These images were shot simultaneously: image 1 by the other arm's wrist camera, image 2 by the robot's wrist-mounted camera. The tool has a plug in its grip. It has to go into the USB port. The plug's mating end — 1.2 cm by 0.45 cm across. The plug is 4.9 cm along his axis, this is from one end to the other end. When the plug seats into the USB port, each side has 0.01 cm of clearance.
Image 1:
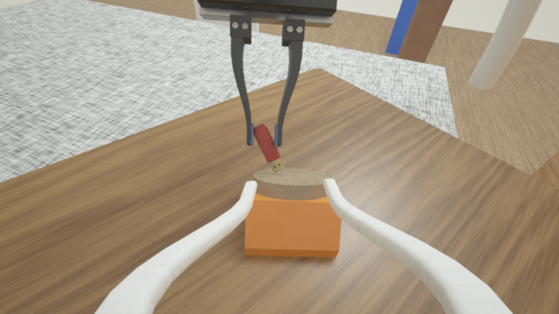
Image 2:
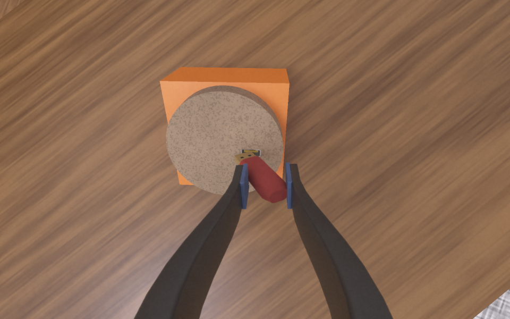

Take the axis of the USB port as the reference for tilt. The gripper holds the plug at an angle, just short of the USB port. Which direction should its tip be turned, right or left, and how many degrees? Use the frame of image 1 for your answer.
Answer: Left, 27 degrees

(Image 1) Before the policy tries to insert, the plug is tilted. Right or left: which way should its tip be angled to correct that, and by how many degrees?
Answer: Left, 27 degrees

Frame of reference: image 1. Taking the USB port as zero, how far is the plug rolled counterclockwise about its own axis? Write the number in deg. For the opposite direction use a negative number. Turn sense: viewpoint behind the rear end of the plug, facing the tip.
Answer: 4

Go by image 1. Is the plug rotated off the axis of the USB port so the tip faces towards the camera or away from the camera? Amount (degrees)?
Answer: away, 5°

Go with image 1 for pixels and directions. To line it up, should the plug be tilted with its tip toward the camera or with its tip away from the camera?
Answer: Tilt it 5° with its tip toward the camera.

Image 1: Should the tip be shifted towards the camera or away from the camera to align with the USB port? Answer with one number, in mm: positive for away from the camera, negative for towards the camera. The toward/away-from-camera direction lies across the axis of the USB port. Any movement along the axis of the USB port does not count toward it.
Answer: 0.0

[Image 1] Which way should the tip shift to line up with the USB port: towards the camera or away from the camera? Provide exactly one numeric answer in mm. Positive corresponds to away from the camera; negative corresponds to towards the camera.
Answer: 0.0

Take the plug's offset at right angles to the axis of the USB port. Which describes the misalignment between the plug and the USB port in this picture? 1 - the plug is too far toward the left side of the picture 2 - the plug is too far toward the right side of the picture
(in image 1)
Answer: 2

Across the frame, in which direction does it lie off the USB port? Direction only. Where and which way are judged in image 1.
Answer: right
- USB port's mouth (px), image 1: [274, 174]
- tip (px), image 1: [279, 170]
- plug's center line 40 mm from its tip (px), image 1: [262, 134]
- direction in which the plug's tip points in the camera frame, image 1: [0.42, 0.88, 0.21]
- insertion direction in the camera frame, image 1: [-0.04, 0.99, 0.14]
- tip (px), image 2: [242, 156]
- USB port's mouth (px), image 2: [250, 153]
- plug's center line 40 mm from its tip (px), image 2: [270, 186]
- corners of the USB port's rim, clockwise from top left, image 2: [241, 149], [260, 150], [259, 156], [241, 155]
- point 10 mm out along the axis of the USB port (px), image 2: [249, 160]
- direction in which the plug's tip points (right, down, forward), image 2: [-0.40, -0.42, 0.81]
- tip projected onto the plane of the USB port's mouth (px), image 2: [243, 152]
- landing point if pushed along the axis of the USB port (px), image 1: [279, 174]
